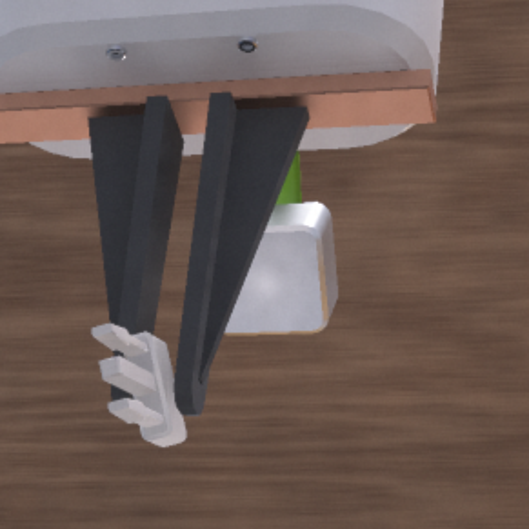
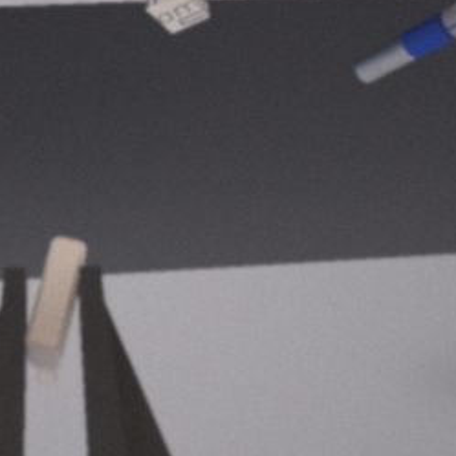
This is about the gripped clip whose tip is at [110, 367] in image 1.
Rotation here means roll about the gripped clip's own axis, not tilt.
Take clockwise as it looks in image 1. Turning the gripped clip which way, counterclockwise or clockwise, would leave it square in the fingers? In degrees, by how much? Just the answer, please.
Clockwise, 15°
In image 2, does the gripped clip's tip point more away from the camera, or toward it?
Away
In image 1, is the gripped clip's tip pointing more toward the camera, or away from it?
Toward
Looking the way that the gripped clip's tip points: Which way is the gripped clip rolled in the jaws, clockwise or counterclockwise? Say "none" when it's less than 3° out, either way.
Clockwise
